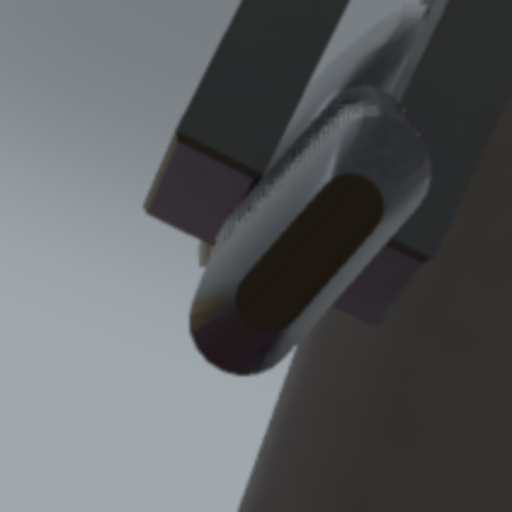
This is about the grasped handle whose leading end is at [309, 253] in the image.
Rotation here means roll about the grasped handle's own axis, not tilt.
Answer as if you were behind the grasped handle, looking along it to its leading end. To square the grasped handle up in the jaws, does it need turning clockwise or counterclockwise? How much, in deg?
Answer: Clockwise, 15°

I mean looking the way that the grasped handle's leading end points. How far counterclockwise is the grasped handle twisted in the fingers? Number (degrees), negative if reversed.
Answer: +15

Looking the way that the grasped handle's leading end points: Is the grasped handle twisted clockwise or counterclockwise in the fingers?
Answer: Counterclockwise
